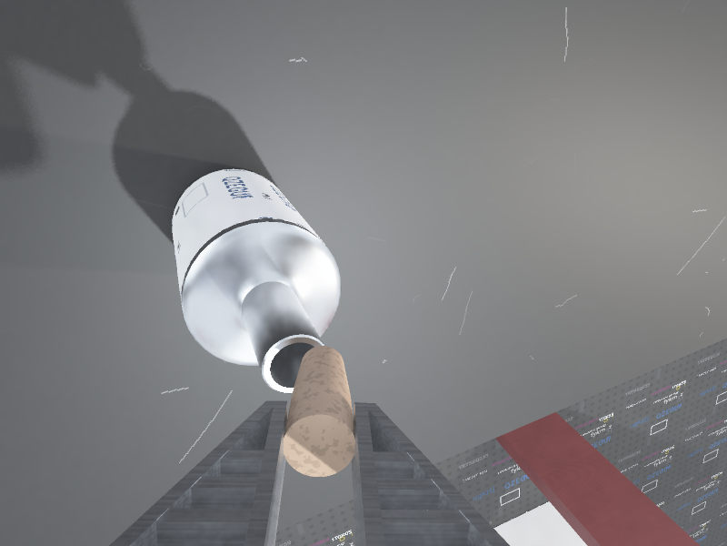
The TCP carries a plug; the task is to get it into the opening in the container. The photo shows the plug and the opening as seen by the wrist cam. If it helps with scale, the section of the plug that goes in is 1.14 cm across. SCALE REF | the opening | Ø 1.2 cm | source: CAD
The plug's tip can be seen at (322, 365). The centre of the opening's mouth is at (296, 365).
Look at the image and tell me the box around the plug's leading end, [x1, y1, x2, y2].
[301, 345, 343, 384]
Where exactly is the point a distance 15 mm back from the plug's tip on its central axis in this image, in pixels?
(321, 402)
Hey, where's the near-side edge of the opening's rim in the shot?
(286, 346)
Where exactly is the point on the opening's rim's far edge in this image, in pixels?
(305, 384)
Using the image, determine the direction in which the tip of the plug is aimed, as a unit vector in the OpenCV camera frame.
[-0.06, -0.30, 0.95]
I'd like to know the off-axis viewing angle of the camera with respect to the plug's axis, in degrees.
28
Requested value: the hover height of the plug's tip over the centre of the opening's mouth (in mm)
6.0
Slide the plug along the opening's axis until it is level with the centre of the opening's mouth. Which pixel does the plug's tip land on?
(314, 350)
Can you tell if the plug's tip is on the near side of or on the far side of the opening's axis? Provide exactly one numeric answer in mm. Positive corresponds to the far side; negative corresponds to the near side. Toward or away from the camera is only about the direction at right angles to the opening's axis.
-1.2
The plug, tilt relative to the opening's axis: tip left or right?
Right
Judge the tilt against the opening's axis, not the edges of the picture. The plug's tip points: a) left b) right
b
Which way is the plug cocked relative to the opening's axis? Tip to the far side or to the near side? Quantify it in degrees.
13° to the far side
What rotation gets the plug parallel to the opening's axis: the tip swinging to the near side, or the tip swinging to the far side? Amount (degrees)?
13° to the near side
